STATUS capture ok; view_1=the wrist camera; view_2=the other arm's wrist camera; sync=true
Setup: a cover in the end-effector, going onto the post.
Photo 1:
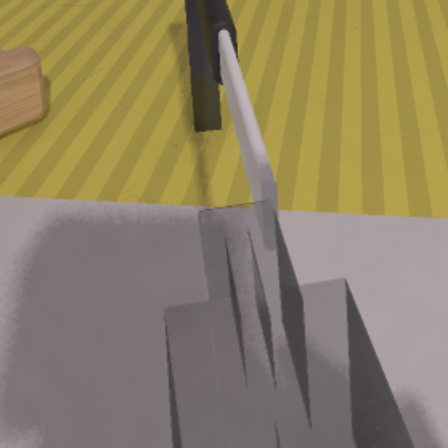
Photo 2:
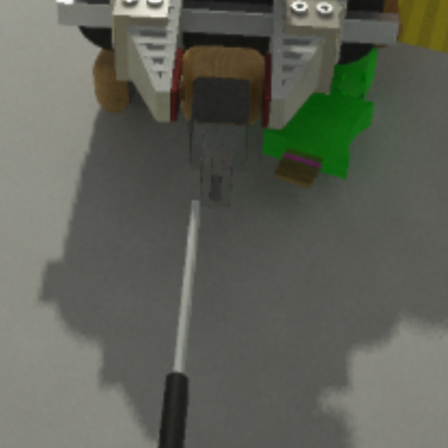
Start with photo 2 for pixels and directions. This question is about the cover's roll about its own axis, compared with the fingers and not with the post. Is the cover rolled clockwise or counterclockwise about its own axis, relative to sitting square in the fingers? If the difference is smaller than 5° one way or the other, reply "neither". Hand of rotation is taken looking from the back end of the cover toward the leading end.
neither
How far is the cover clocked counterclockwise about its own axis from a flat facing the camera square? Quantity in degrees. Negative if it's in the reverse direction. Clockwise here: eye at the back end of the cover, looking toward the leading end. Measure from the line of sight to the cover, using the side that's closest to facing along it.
-1
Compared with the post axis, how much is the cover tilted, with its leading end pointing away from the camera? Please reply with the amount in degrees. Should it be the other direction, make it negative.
0
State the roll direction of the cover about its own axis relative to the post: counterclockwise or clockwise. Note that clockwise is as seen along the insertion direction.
Counterclockwise
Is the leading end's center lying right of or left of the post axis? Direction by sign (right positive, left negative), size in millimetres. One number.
+4.9
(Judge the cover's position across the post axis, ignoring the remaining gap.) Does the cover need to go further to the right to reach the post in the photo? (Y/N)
N
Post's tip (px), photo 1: [270, 215]
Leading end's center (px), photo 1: [240, 267]
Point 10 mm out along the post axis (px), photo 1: [285, 267]
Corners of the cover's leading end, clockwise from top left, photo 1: [196, 209], [272, 197], [281, 321], [209, 334]
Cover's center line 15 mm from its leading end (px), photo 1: [262, 371]
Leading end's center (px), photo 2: [215, 188]
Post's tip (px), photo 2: [195, 212]
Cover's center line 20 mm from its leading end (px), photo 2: [219, 137]
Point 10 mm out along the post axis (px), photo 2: [198, 184]
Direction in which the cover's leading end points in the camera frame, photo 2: [-0.08, 0.67, -0.74]
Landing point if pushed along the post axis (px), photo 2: [213, 213]
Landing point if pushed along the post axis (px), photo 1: [231, 220]
